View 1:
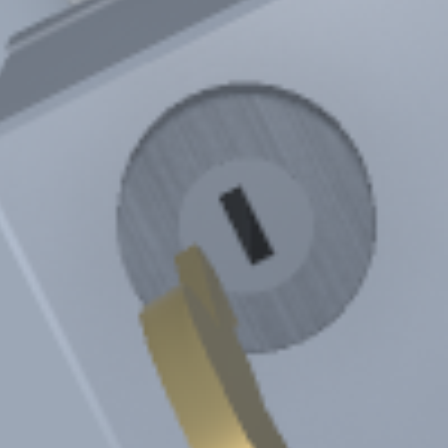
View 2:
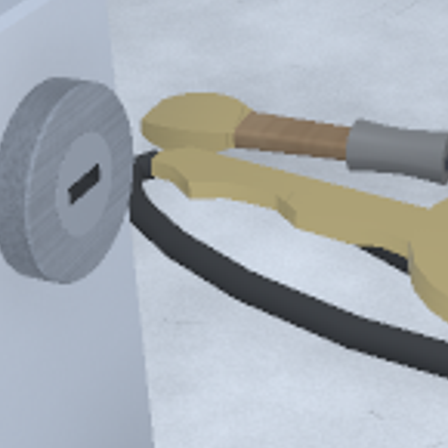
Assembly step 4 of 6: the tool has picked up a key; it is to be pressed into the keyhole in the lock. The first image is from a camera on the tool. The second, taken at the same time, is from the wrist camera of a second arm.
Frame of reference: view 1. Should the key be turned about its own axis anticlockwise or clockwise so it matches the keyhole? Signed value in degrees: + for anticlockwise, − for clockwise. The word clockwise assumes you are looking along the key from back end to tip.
-3

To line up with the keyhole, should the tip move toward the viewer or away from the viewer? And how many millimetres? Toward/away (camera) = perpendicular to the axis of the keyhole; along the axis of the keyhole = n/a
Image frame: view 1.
toward, 1.5 mm

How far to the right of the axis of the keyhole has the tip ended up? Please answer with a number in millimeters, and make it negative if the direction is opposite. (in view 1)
-4.2

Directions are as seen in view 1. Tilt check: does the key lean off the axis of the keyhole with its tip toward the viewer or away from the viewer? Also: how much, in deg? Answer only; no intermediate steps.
away, 3°

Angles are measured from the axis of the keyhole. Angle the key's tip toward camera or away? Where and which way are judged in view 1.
toward
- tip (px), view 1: x=202, y=275
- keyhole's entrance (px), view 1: x=246, y=225
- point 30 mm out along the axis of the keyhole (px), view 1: x=251, y=336
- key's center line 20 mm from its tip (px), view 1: x=221, y=344
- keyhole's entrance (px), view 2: x=84, y=184
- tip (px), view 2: x=155, y=163
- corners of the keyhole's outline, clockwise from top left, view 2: x=67, y=188, x=98, y=162, x=100, y=179, x=70, y=206
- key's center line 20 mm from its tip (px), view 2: x=308, y=204
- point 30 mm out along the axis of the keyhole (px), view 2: x=305, y=224
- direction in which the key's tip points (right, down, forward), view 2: [-0.89, -0.24, 0.38]
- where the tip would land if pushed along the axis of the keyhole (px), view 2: x=83, y=150
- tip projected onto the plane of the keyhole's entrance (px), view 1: x=203, y=240

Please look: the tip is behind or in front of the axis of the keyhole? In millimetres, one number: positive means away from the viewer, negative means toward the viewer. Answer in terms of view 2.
-1.8

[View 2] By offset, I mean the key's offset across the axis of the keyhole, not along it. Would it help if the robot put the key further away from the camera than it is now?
Yes
